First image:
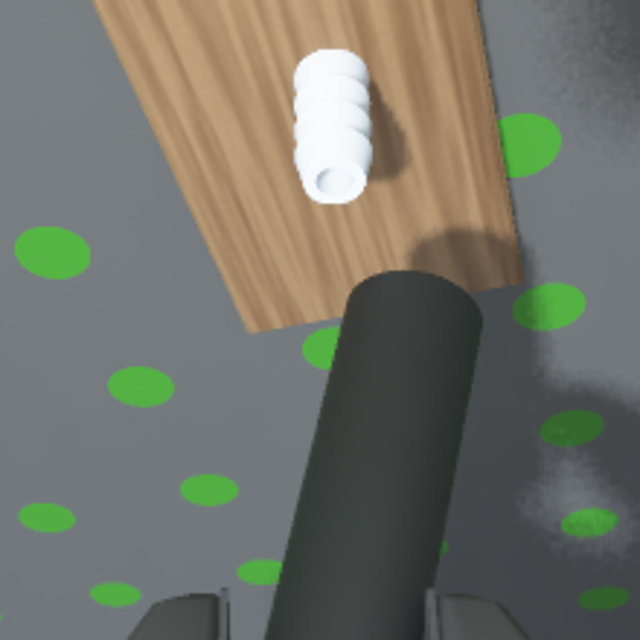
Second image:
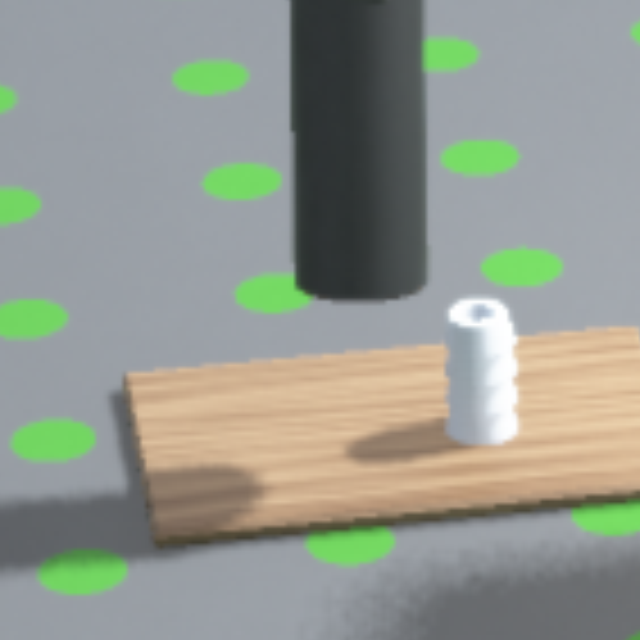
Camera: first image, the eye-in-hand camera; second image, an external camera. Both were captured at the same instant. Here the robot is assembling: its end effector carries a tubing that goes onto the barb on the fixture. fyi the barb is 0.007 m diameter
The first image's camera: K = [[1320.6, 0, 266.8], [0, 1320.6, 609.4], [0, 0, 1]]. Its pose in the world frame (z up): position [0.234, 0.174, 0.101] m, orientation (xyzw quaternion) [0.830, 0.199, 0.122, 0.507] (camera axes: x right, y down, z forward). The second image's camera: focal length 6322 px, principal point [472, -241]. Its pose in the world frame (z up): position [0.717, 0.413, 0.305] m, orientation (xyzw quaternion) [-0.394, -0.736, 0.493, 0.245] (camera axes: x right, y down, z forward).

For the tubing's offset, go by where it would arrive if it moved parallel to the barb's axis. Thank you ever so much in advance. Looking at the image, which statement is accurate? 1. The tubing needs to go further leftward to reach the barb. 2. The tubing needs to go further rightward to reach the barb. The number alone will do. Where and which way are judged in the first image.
1
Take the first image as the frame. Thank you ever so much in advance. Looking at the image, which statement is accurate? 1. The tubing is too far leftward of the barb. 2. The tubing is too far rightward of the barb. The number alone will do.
2
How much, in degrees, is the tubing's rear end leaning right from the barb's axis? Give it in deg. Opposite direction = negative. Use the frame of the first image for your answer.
-13
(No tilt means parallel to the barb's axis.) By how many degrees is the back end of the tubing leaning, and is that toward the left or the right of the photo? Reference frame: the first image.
13°, toward the left.
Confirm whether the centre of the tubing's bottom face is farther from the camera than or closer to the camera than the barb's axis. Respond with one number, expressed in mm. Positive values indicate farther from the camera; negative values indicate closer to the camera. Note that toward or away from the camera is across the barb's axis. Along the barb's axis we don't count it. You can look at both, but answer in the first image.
10.7
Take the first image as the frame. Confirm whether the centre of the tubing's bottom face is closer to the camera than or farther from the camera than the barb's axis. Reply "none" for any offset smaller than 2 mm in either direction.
farther
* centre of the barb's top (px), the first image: [334, 181]
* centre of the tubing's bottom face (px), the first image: [414, 315]
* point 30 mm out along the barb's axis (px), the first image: [343, 467]
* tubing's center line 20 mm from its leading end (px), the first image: [375, 496]
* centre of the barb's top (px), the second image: [478, 312]
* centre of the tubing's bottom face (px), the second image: [361, 285]
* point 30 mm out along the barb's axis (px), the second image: [469, 32]
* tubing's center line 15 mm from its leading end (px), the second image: [358, 132]
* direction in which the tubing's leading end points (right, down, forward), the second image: [0.01, 0.98, 0.19]
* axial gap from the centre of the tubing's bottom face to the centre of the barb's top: 6.7 mm
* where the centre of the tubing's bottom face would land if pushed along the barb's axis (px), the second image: [363, 346]
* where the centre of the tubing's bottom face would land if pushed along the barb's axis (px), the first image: [410, 260]
